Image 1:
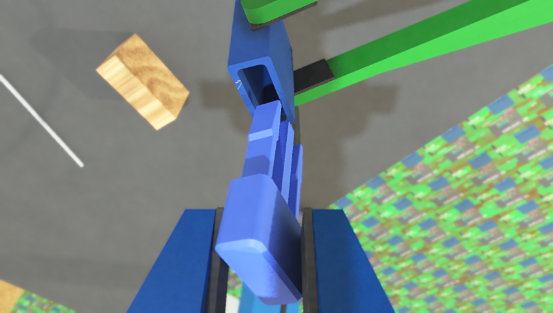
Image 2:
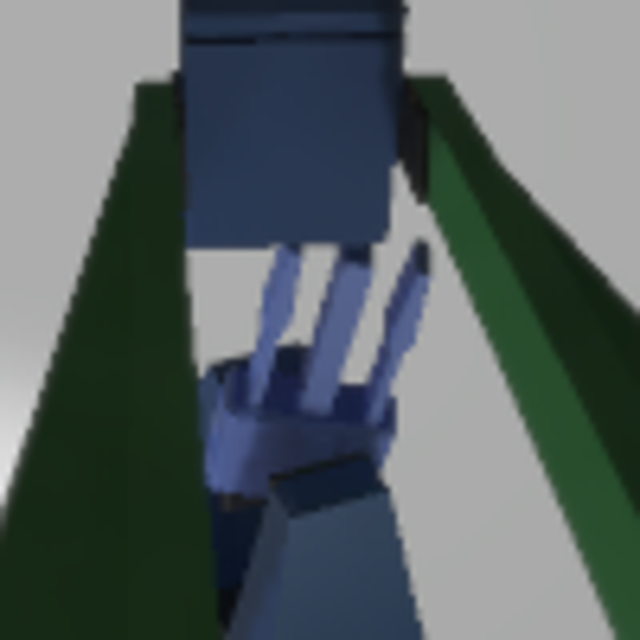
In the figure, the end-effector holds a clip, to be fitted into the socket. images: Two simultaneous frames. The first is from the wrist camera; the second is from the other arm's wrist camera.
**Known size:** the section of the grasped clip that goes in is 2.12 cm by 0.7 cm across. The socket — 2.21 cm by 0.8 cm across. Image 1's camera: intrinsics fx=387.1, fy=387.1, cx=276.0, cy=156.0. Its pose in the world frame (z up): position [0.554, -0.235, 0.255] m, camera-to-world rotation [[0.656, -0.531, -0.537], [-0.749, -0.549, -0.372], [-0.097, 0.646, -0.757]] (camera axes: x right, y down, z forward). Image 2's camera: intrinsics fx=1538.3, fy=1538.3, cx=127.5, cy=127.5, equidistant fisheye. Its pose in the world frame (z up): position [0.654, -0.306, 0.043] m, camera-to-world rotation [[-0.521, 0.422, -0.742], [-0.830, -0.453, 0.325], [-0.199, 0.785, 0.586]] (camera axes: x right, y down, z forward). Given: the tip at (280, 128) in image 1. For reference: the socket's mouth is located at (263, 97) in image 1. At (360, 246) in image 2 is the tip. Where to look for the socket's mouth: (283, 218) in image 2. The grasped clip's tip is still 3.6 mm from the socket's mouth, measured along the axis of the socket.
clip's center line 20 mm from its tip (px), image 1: (273, 179)
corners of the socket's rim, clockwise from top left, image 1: (235, 70), (264, 63), (288, 120), (262, 125)
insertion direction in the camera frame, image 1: [0.00, -0.79, 0.61]
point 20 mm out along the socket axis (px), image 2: (277, 333)
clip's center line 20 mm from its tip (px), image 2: (327, 353)
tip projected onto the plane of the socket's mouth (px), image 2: (361, 224)
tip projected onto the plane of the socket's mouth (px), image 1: (280, 119)
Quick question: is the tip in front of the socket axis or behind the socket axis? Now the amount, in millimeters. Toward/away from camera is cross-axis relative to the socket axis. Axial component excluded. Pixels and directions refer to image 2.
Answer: 0.3 mm in front
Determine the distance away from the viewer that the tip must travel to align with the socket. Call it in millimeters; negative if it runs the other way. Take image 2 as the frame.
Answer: 0.3
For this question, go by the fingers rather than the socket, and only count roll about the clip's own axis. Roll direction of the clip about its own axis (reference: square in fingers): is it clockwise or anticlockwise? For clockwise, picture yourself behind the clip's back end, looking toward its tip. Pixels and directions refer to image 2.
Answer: anticlockwise
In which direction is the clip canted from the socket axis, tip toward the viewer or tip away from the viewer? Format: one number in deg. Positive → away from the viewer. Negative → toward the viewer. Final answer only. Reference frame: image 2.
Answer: -1
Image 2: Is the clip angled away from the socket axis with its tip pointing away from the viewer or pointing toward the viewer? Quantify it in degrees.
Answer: 1 degree toward
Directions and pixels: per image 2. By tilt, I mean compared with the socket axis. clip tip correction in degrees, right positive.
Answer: -9
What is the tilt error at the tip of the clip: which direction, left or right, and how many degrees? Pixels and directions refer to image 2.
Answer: Right, 9°
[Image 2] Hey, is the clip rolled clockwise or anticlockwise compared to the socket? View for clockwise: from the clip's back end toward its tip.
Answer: anticlockwise
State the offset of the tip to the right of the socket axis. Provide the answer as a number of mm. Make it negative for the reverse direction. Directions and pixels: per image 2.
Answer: 10.1
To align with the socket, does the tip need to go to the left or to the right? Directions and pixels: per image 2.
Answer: left
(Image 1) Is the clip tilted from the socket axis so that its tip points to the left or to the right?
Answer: right
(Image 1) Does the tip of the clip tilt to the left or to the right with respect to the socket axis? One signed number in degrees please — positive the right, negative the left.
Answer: 5
